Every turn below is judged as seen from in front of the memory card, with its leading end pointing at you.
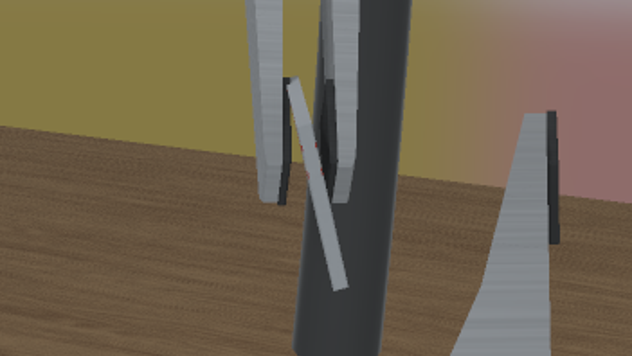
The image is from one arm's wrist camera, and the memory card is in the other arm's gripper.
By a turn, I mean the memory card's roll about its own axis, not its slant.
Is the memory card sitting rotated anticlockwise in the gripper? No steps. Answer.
yes
